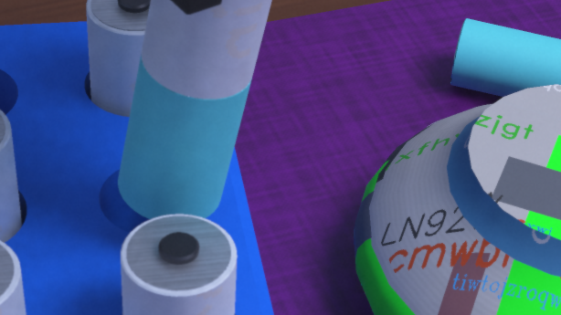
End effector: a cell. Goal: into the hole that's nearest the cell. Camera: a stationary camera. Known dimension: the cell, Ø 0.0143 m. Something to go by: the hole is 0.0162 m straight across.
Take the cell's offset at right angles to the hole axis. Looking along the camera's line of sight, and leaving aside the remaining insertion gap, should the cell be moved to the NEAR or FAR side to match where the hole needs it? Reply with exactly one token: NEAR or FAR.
FAR
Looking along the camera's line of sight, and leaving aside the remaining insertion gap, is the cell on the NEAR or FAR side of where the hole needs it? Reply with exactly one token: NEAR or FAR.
NEAR
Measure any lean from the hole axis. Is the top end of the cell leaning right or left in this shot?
Right.
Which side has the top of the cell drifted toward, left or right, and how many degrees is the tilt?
Right, 9°
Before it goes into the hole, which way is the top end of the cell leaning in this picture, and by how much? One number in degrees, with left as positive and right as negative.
-9°
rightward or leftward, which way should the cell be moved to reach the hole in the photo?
leftward
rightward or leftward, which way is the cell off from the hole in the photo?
rightward
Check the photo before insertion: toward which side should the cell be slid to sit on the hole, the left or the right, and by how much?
The left, 1.9 mm
